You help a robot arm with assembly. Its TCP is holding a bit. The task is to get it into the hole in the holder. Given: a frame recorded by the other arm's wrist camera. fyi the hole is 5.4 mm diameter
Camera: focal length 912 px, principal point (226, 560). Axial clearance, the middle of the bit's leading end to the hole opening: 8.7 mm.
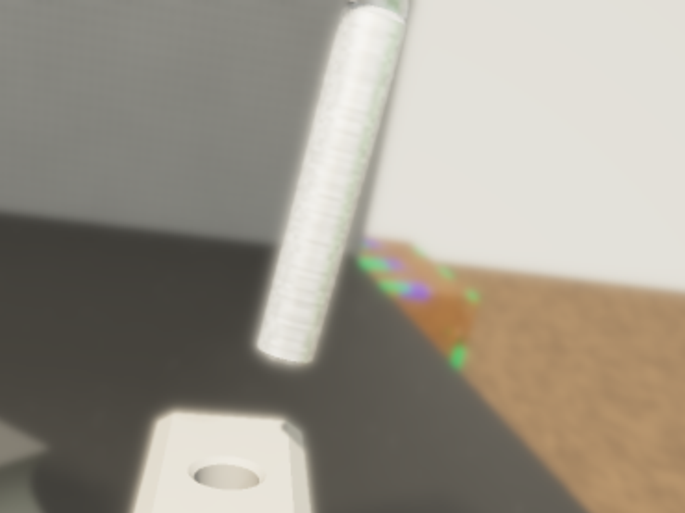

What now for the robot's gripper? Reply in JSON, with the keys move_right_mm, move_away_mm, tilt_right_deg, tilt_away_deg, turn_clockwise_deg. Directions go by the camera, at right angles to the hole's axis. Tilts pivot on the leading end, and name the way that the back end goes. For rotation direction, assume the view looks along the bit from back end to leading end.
{"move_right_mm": -3.7, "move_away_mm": -3.5, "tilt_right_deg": -10, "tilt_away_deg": -5, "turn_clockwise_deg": 0}
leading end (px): (283, 358)
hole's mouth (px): (227, 472)
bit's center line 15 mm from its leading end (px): (336, 158)
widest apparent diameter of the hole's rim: 66 px
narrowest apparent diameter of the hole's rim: 28 px
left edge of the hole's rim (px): (194, 469)
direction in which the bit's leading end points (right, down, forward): [-0.23, 0.87, 0.42]
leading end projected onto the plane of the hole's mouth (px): (273, 458)
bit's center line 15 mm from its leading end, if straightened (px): (303, 154)
